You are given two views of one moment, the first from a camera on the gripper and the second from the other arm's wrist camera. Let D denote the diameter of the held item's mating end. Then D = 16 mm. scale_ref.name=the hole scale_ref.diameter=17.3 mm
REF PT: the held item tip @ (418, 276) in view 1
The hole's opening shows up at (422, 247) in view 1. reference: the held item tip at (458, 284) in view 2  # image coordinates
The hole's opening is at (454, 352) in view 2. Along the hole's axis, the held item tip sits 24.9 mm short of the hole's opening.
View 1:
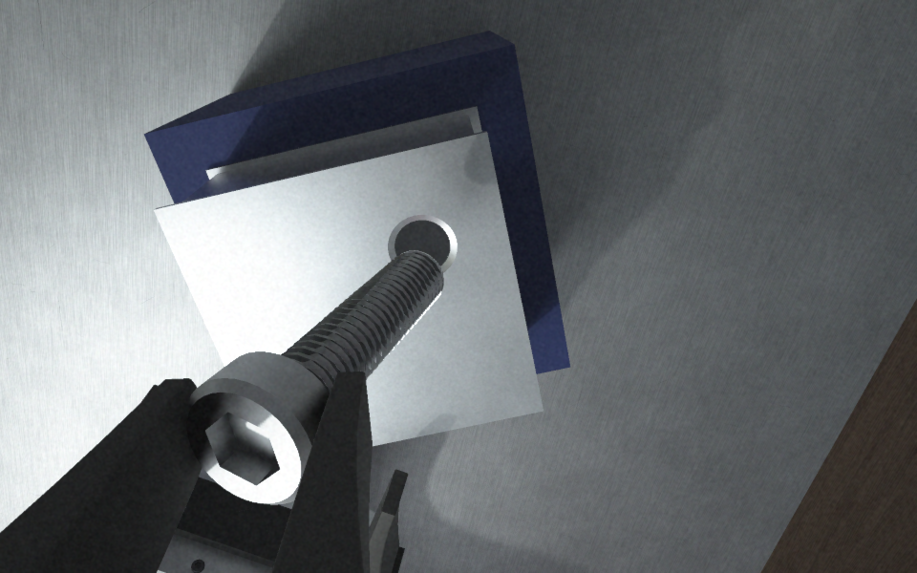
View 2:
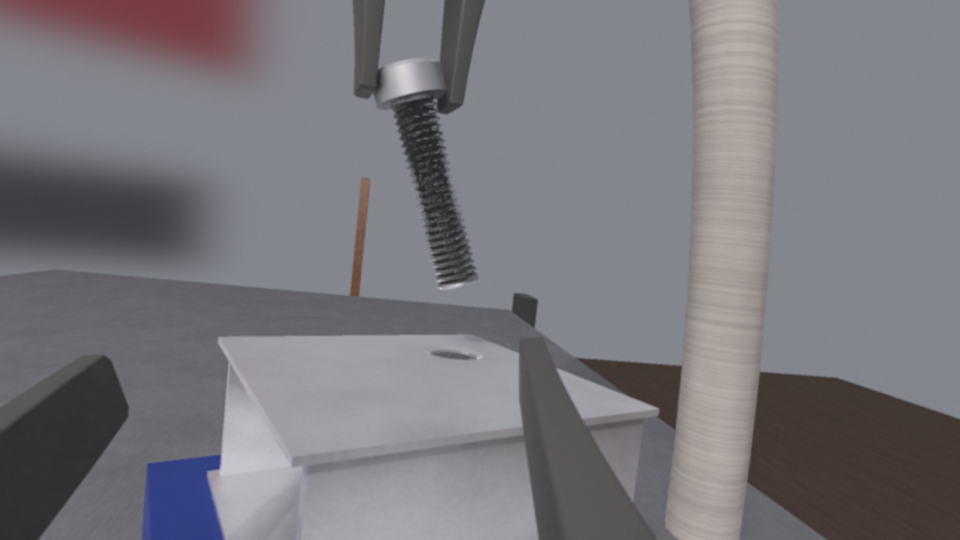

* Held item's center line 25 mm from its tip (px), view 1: (378, 315)
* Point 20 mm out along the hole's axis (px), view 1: (421, 274)
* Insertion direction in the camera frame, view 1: [-0.04, -0.42, 0.91]
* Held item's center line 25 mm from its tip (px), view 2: (441, 216)
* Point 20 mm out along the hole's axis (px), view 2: (460, 297)
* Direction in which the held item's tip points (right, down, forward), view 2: [0.23, 0.96, 0.16]
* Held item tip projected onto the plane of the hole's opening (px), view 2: (450, 351)
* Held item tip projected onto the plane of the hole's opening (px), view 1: (419, 243)
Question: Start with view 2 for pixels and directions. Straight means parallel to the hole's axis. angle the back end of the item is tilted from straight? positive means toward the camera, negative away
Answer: +5.7°
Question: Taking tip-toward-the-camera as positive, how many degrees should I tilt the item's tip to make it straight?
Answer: 5.7 degrees
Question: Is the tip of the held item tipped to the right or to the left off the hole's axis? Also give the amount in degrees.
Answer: 19.8° right
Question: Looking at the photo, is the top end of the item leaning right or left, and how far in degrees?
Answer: Left, 19.8°
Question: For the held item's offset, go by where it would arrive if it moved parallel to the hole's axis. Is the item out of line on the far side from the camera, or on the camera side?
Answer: On the far side from the camera, 1 mm.
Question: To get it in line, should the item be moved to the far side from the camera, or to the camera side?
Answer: To the camera side, 1 mm.
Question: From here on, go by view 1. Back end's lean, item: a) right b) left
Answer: b
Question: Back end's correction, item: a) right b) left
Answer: a
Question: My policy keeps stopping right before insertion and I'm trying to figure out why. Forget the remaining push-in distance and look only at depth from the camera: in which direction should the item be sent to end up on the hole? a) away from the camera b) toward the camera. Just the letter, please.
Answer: a
